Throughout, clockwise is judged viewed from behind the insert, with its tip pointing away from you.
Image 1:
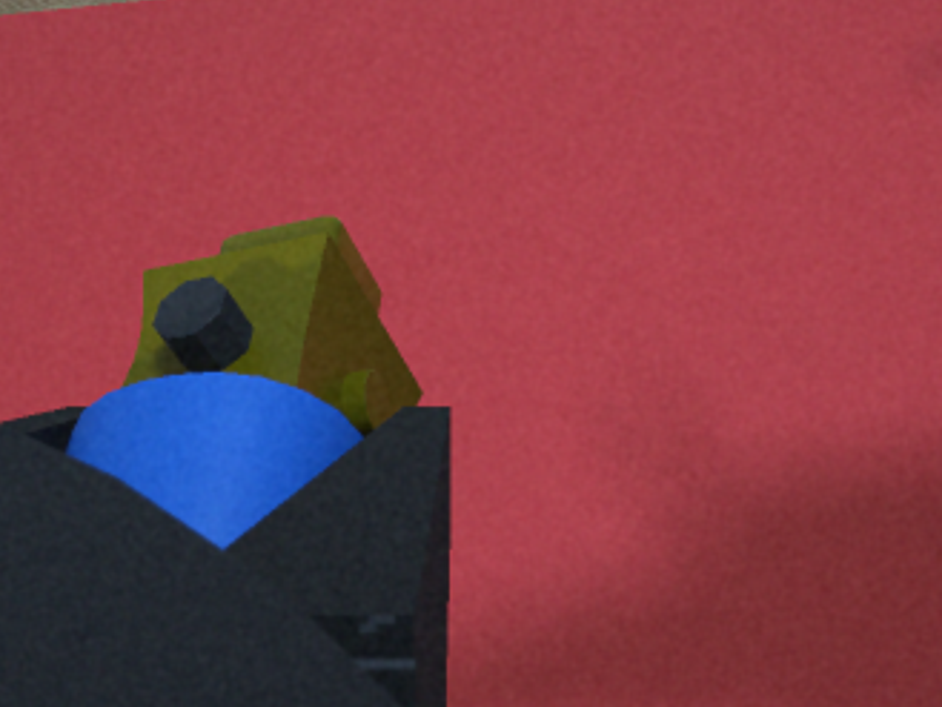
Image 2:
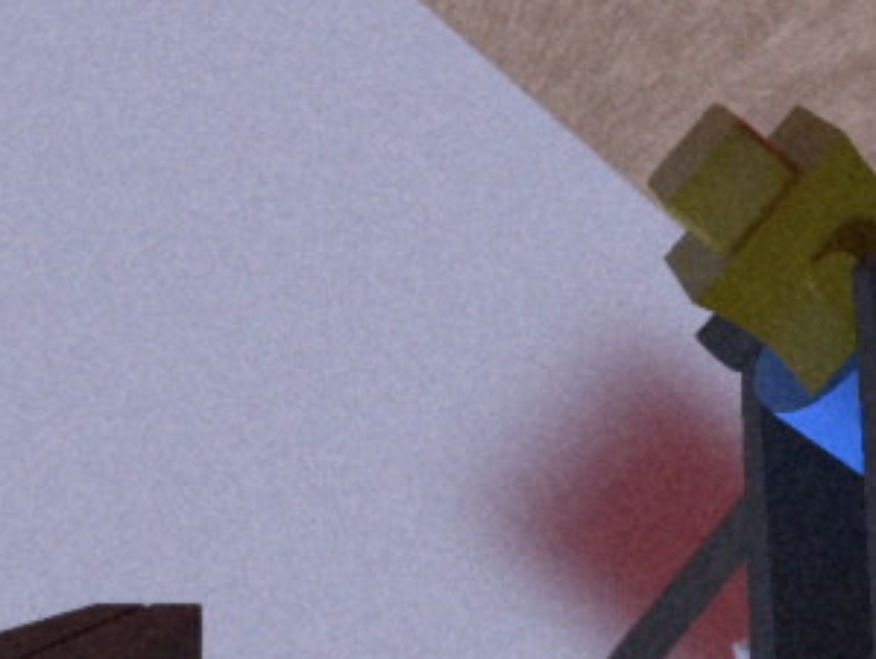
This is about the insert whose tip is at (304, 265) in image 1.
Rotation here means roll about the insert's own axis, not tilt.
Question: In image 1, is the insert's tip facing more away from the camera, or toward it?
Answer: Away
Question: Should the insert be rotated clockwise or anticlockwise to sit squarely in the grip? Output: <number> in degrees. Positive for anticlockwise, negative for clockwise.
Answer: -16
